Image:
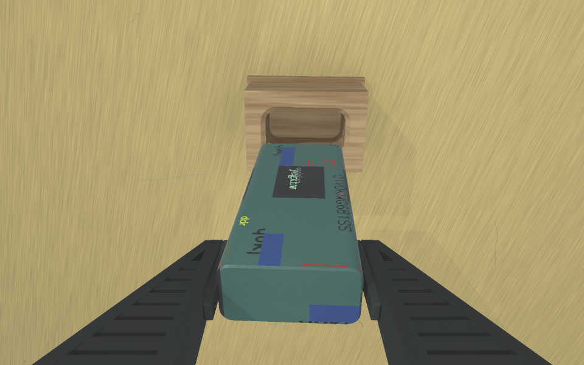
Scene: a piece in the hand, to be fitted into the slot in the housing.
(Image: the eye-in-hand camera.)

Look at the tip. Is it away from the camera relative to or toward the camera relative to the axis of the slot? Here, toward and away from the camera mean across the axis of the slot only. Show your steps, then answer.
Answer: Tip at [300, 162], slot at [305, 133]
Gap along the axis ≈ 23.7 mm
Pushed straight in, it lands at [301, 144]
Its miss has a component of 11.5 px away from the camera
Scale that way ≈ 2.13 px/mm
Offset = 11.5 / 2.13 = 5.4 mm
=> away

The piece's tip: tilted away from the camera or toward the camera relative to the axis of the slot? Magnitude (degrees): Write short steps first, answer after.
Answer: Tip at [300, 162]
50 mm back along its center line: [295, 225]
If it were straight, that would be at [300, 220]
The difference has a component of 5.5 px away from the camera
At about 3.03 px/mm, that's 5.5 / 3.03 = 1.8 mm
Its rear end leans asin(1.8 / 50) = 2° that way, so its tip points toward the camera
=> toward, 2°

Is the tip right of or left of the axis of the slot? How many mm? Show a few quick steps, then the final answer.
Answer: Tip at [300, 162], slot at [305, 133]
Gap along the axis ≈ 23.7 mm
Pushed straight in, it lands at [301, 144]
Its miss has a component of 4.2 px left
Scale that way ≈ 2.21 px/mm
Offset = 4.2 / 2.21 = 1.9 mm
=> left, 1.9 mm

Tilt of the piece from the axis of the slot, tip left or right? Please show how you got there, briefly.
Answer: Tip at [300, 162]
50 mm back along its center line: [295, 225]
If it were straight, that would be at [300, 220]
The difference has a component of 4.7 px left
At about 3.42 px/mm, that's 4.7 / 3.42 = 1.4 mm
Its rear end leans asin(1.4 / 50) = 2° that way, so its tip points right
=> right

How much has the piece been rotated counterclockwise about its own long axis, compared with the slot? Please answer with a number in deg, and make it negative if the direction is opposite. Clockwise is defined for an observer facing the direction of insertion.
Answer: 1
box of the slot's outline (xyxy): [264, 111, 346, 154]
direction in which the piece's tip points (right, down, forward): [0.05, -0.42, 0.91]
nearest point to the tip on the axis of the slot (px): [305, 149]
